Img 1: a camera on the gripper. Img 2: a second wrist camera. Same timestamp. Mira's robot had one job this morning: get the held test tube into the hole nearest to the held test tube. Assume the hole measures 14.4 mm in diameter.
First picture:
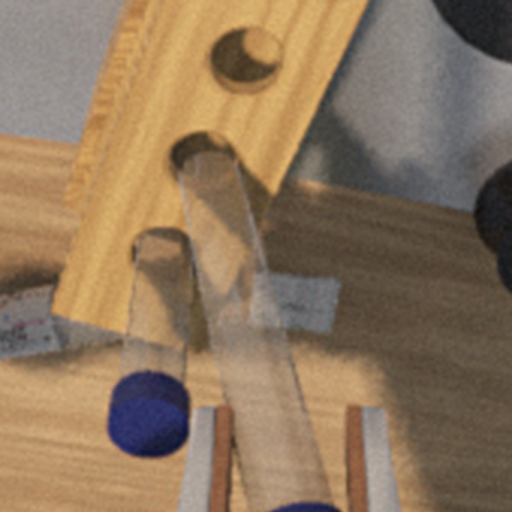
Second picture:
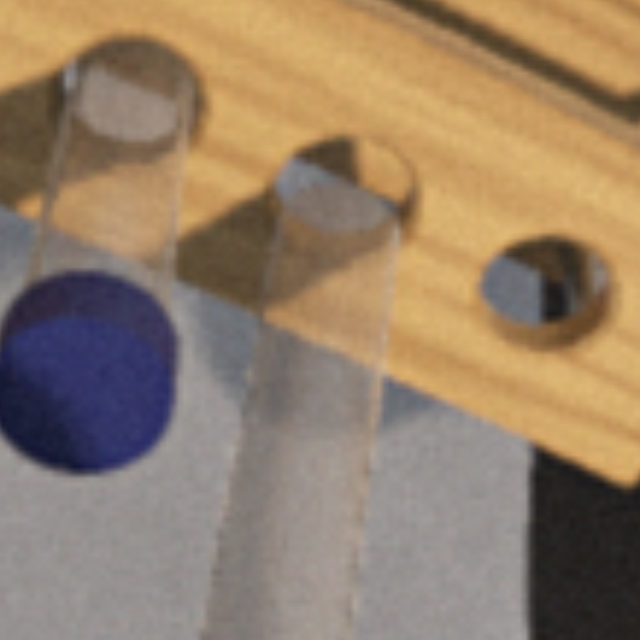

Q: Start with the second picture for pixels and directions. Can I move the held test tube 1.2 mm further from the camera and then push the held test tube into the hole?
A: Not yet. That move goes the wrong way. Tilt the held test tube's rear end 6 degrees to the right and 9 degrees nearer to the camera, pivoting on its leading end. Move the held test tube 1.2 mm nearer to the camera. Then slide it straight in.
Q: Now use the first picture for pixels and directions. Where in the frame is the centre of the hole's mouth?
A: [202, 165]
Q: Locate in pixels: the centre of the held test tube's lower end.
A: [208, 174]
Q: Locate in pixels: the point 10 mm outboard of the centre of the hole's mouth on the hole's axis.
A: [201, 190]
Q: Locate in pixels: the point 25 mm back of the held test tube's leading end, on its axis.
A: [227, 250]
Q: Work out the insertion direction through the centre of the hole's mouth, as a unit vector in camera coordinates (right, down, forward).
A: [-0.03, -0.70, 0.72]
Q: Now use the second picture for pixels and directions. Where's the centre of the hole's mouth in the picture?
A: [343, 203]
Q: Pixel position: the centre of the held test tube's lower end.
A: [338, 227]
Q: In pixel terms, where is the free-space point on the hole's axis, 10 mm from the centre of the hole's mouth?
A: [345, 249]
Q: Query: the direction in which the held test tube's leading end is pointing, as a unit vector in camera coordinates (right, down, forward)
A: [0.12, -0.80, 0.59]
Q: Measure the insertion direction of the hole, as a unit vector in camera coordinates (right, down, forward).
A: [0.02, -0.71, 0.71]
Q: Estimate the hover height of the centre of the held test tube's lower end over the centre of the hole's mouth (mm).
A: 3.1
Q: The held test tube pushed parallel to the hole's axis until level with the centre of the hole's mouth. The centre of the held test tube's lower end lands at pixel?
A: [338, 213]
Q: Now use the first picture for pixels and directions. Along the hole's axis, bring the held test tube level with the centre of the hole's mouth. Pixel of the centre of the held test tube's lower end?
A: [208, 167]
